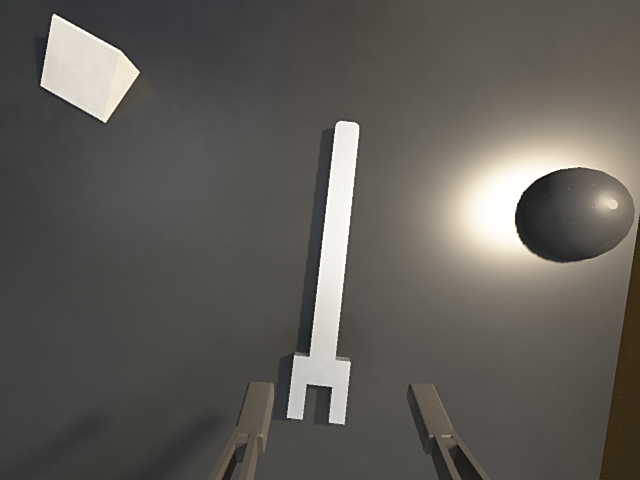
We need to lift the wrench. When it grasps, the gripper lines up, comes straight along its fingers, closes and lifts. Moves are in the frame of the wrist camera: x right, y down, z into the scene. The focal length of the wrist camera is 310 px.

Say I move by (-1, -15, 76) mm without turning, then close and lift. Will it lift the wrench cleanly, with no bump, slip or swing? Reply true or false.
false
